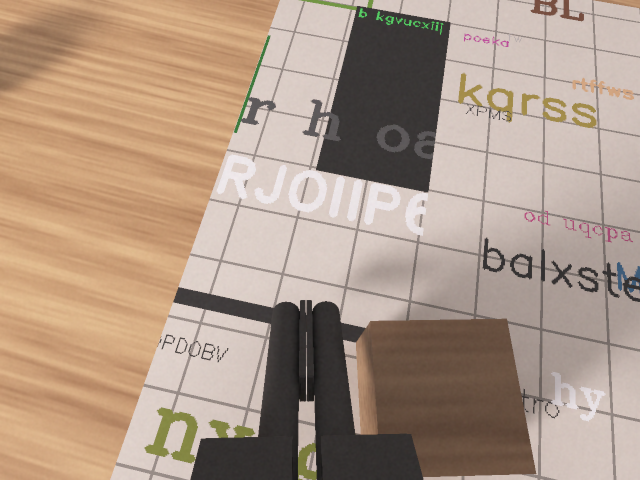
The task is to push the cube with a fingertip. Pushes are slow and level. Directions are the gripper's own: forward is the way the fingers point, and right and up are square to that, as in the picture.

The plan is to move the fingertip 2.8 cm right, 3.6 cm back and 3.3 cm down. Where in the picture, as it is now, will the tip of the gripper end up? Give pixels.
(397, 467)

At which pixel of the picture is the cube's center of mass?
(429, 396)

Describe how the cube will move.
It slides, and turns counterclockwise by about 25° (seen from above).
